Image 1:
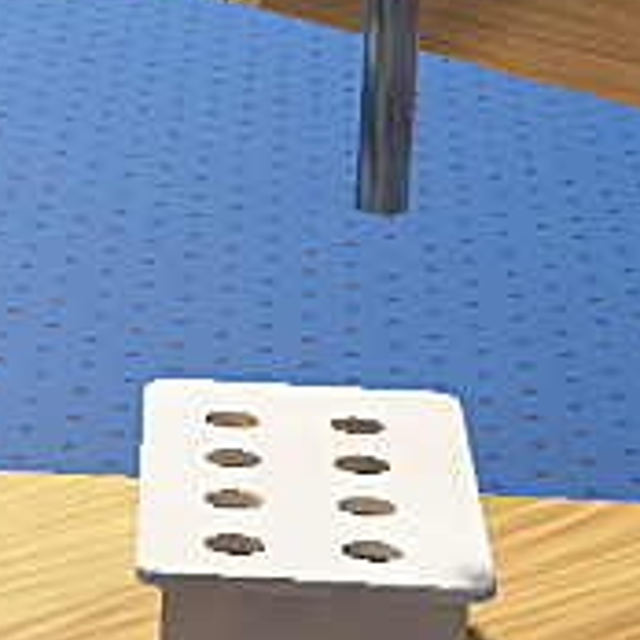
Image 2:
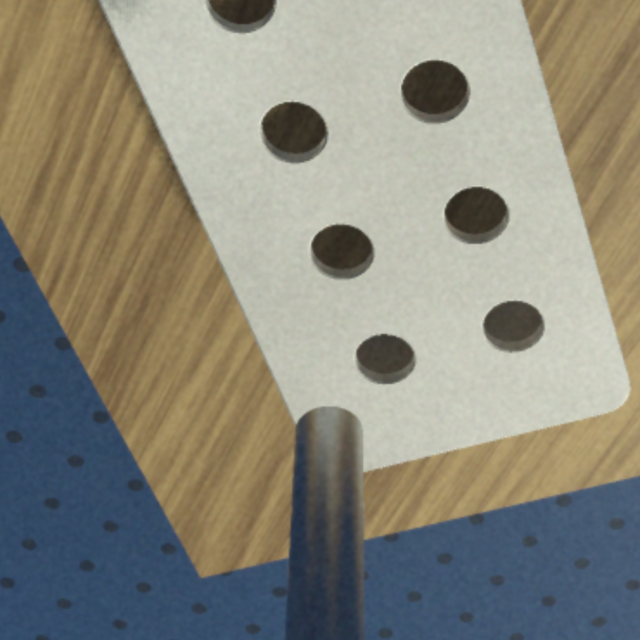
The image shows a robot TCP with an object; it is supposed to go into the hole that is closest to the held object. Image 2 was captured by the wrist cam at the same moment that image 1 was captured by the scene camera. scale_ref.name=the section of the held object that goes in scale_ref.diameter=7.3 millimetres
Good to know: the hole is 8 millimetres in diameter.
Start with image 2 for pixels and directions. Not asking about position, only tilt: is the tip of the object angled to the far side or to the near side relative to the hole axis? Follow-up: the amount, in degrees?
3° to the near side

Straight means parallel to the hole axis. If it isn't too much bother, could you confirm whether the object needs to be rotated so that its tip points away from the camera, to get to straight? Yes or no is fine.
Yes

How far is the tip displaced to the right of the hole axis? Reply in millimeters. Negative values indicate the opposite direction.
0

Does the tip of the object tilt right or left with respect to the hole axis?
Left

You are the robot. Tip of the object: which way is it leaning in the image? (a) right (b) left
b
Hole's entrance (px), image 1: (362, 464)
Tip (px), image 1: (381, 209)
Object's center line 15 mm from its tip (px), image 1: (388, 97)
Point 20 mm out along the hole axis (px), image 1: (373, 324)
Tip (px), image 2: (329, 431)
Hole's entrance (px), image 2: (341, 251)
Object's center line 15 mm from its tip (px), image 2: (327, 534)
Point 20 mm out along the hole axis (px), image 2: (334, 343)
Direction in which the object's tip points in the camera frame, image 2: [-0.03, -0.60, 0.80]
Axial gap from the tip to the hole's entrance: 36 mm
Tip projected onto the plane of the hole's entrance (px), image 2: (341, 252)
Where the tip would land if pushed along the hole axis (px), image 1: (362, 464)
